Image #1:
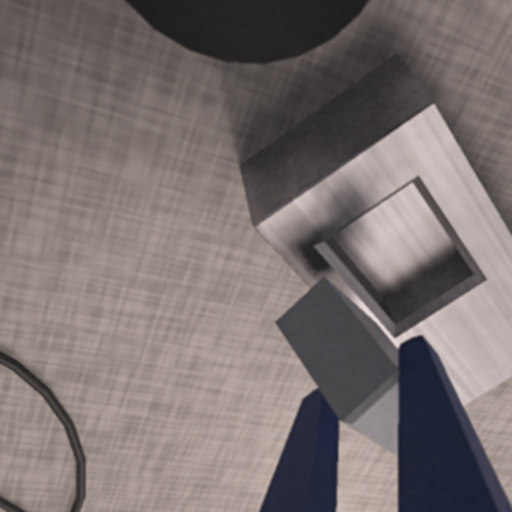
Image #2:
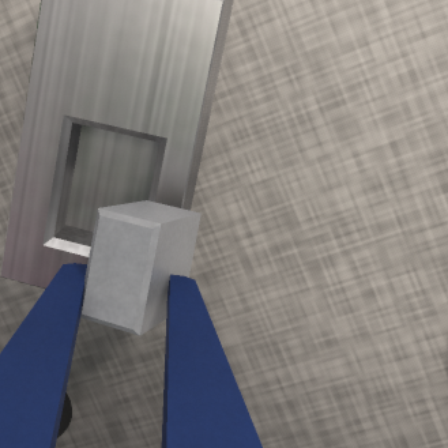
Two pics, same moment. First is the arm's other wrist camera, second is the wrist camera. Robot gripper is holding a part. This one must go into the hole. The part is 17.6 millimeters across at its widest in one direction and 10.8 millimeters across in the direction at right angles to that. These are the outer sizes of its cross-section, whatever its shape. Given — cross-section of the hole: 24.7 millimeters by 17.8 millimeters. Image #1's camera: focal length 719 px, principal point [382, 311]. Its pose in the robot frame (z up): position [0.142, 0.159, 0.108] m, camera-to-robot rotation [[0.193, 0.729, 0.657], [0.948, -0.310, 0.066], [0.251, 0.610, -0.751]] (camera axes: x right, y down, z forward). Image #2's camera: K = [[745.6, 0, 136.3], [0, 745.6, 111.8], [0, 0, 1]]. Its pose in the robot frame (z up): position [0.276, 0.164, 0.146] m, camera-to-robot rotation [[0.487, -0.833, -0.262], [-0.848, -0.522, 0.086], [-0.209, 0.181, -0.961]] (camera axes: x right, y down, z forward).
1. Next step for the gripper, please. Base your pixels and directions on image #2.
Swing the part's tail end 9 degrees to the right and 13 degrees toward the bottom of the picture, pivoting on its leading end. Twist it 3 degrees clockwise, as seen from its tail end. Shift the part 14.1 mm to the left and 8.3 mm toward the top of the picture. Then guide it straight in.
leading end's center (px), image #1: [326, 319]
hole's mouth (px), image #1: [405, 263]
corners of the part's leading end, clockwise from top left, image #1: [279, 317], [320, 279], [368, 320], [330, 355]
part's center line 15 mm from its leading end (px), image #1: [369, 377]
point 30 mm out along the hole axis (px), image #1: [462, 379]
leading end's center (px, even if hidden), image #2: [166, 252]
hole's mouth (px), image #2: [102, 193]
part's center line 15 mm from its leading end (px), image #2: [137, 263]
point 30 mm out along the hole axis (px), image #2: [55, 247]
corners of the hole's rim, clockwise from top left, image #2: [70, 124], [157, 144], [135, 261], [51, 240]
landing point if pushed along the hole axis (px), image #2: [173, 238]
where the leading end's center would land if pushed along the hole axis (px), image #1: [317, 291]
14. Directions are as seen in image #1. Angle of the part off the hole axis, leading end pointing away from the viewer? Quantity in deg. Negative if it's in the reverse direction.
-8
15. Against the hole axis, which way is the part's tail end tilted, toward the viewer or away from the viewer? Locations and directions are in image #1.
away
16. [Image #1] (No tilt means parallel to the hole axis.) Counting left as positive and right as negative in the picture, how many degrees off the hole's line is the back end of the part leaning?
-14°
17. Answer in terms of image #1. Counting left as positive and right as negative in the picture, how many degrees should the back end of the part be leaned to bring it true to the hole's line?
14°
